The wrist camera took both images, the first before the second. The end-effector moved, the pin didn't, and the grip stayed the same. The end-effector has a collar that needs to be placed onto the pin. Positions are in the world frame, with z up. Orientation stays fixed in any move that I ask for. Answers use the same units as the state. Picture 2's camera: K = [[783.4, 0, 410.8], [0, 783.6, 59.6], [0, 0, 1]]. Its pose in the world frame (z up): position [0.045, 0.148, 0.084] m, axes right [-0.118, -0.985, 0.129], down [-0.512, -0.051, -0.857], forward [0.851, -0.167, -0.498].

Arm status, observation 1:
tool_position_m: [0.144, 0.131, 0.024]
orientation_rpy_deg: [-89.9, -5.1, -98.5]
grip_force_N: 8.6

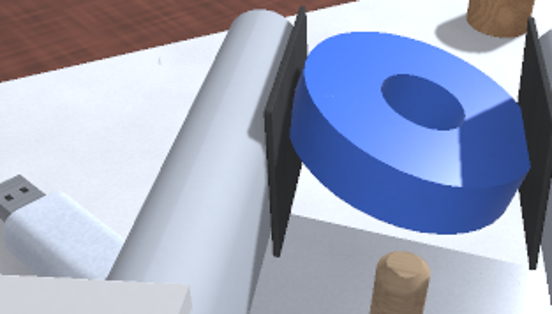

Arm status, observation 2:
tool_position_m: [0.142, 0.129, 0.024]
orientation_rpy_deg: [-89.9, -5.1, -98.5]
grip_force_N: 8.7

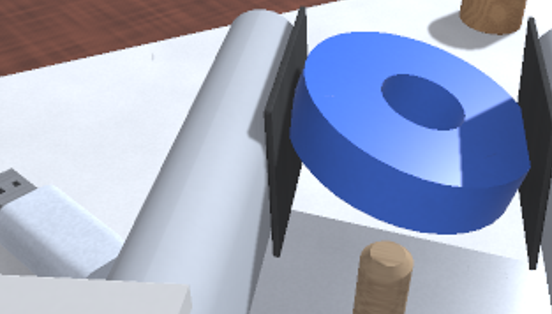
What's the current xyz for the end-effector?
[0.142, 0.129, 0.024]
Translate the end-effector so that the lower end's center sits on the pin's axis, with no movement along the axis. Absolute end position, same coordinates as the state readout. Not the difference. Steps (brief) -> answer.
Now at [0.142, 0.129, 0.024]
Move by [-0.003, 0.000, 0.000]
x: 0.142 - 0.003 = 0.139
y: 0.129 + 0.000 = 0.129
z: 0.024 + 0.000 = 0.024
Answer: [0.139, 0.129, 0.024]
